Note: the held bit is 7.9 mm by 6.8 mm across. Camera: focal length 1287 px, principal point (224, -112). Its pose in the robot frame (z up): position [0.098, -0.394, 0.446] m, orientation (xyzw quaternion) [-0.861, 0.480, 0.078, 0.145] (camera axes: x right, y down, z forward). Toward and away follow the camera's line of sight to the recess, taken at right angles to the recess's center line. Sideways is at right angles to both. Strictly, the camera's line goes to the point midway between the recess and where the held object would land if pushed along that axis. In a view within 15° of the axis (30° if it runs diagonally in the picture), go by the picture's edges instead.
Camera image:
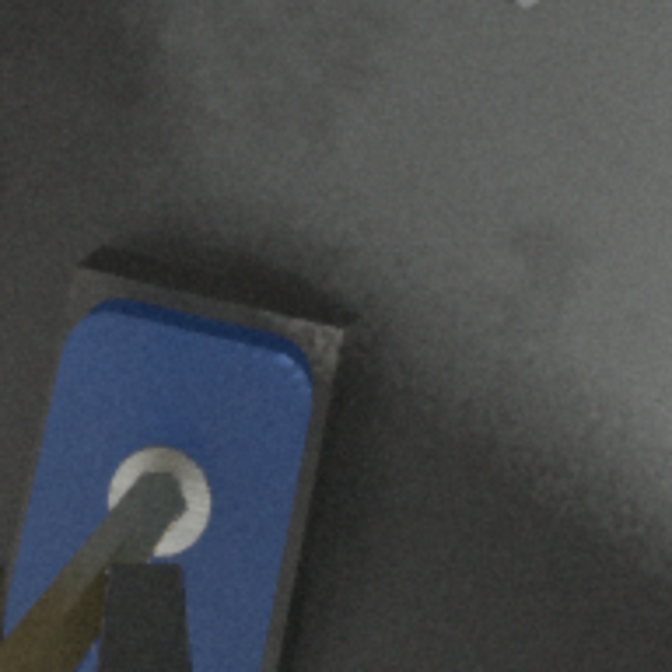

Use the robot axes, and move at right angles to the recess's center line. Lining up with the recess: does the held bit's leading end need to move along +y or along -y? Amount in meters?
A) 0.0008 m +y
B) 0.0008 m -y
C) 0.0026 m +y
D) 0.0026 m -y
B
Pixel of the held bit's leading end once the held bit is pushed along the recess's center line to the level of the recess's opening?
(163, 482)
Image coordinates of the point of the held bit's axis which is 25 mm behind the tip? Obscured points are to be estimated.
(109, 563)
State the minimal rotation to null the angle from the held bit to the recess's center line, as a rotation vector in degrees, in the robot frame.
[5, 2, 0]
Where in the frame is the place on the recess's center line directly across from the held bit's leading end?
(152, 517)
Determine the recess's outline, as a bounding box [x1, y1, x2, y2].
[131, 472, 187, 531]
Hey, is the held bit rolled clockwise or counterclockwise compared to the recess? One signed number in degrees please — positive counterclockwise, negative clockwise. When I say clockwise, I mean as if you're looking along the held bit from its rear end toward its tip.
11
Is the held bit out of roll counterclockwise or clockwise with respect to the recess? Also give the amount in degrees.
11 degrees counterclockwise
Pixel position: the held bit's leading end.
(157, 498)
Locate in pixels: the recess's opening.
(159, 501)
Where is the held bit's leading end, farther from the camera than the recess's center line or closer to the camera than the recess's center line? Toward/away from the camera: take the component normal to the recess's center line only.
Closer
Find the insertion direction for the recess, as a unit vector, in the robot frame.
[-0.07, 0.19, -0.98]
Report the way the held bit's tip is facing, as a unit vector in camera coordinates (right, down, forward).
[0.17, 0.16, 0.97]
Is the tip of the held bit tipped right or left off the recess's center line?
Right
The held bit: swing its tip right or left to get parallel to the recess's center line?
Left
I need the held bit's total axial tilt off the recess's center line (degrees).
5
